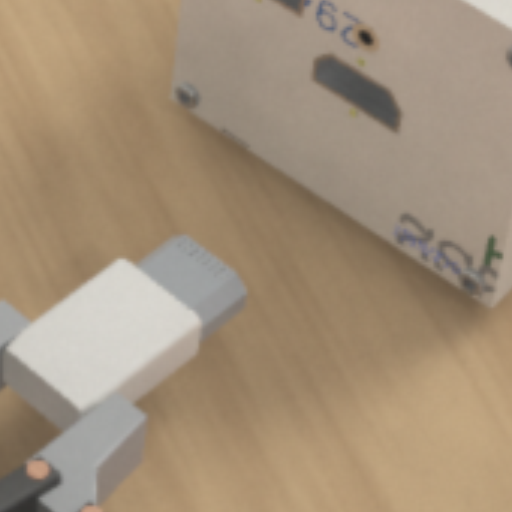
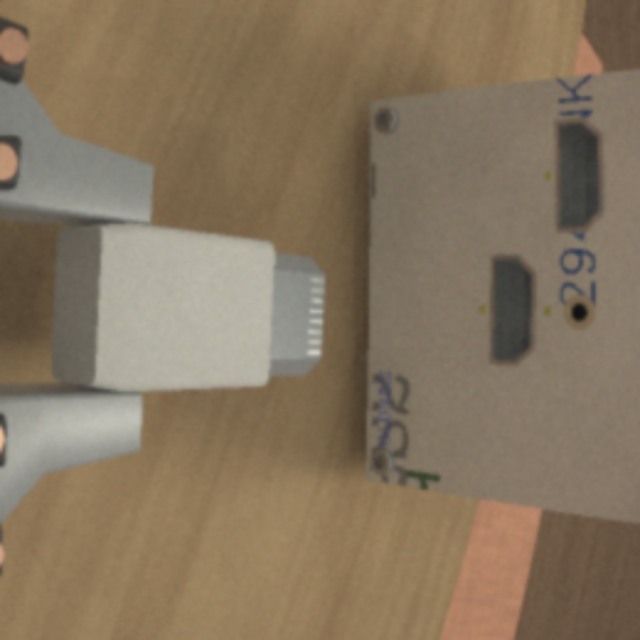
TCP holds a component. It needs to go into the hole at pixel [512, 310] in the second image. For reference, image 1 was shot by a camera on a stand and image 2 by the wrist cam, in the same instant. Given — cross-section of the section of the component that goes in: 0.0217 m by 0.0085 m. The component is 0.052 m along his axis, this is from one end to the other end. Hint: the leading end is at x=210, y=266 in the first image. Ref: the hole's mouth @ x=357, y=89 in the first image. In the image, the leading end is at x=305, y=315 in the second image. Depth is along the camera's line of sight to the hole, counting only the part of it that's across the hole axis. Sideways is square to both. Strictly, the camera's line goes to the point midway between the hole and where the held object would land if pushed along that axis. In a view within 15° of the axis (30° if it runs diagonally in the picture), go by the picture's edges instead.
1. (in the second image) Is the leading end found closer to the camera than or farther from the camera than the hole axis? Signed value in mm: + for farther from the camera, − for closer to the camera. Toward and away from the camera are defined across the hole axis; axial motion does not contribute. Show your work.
The second image: leading end at x=305, y=315, hole at x=512, y=310
The first image: leading end at x=210, y=266, hole at x=357, y=89
Let g be the gap along the axis, d the offset away from the second image's camera, and s the offset downward in the second image
s ≈ -0.4 mm
In the second image it looks 37.9 mm out along the axis: 0.43 g + 0.9 d = 37.9
In the first image it looks 49.0 mm out along the axis: 0.79 g + 0.53 d - 0.32 s = 49.0
Solving: g = 49.5 mm, d = 18.5 mm
So: 18.5
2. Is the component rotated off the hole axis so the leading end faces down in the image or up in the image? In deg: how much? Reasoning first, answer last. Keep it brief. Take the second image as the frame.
Leading end at x=305, y=315
50 mm back along its center line: x=84, y=305
If it were straight, that would be at x=83, y=323
The difference has a component of 18.1 px up in the image
At about 6.95 px/mm, that's 18.1 / 6.95 = 2.6 mm
Its tail end leans asin(2.6 / 50) = 3° that way, so its leading end points down in the image
So: Down, 3°
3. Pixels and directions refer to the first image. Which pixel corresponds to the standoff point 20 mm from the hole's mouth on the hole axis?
x=301, y=135
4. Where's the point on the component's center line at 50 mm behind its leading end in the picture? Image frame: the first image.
x=46, y=390
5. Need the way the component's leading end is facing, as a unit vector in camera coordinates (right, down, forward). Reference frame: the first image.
[0.71, -0.45, 0.55]
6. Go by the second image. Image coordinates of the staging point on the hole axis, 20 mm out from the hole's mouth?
x=469, y=311
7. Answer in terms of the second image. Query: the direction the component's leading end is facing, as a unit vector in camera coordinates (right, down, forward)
[0.67, 0.04, 0.74]
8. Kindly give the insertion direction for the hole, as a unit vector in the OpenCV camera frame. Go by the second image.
[0.67, -0.02, 0.74]
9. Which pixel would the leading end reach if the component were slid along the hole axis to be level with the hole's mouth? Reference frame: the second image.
x=442, y=311
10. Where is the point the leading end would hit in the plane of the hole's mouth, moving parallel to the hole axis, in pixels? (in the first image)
x=350, y=147
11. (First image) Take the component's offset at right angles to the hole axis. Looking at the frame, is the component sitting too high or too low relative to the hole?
Too low
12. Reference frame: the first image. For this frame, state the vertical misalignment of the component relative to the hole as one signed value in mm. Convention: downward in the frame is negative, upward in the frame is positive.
-8.9 mm
